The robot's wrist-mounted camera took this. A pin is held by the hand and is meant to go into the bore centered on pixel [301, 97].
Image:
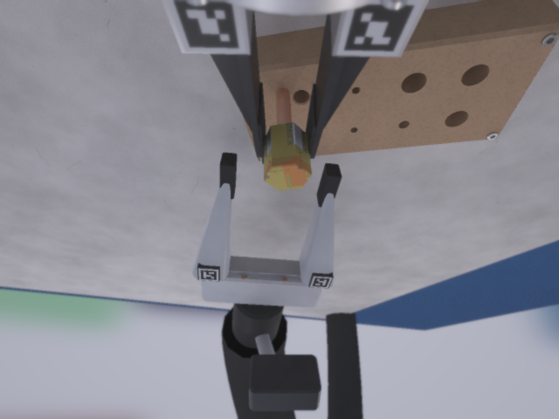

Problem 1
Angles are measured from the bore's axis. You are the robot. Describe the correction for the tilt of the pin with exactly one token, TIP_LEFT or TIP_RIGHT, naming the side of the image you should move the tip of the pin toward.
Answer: TIP_RIGHT
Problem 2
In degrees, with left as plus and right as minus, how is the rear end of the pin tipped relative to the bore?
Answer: -3°
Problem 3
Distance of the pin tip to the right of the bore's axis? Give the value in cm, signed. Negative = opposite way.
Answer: -1.0
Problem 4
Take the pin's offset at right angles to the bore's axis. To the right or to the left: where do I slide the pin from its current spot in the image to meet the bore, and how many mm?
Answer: To the right, 10 mm
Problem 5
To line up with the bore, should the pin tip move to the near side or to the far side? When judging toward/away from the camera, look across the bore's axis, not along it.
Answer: Far side
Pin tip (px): (282, 93)
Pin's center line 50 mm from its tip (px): (287, 171)
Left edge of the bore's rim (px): (293, 97)
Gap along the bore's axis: 0.0 cm
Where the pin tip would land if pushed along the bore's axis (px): (282, 92)
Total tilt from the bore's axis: 3°
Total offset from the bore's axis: 1.0 cm
